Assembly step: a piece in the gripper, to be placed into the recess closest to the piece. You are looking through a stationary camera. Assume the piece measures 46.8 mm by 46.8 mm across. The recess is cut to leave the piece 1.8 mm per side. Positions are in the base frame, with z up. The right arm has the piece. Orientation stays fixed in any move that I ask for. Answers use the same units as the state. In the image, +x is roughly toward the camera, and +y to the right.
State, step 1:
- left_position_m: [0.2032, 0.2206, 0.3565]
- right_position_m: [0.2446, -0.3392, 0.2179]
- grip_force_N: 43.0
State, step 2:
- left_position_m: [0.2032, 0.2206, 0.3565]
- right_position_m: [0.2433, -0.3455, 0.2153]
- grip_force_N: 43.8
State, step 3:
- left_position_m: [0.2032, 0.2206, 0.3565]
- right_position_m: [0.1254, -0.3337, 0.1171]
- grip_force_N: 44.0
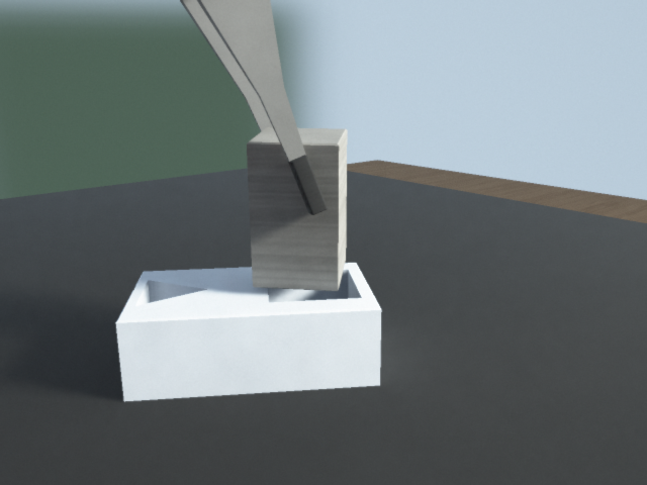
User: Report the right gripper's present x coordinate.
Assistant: 0.1254
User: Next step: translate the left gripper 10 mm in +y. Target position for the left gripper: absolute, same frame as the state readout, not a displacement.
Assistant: [0.2032, 0.2306, 0.3565]
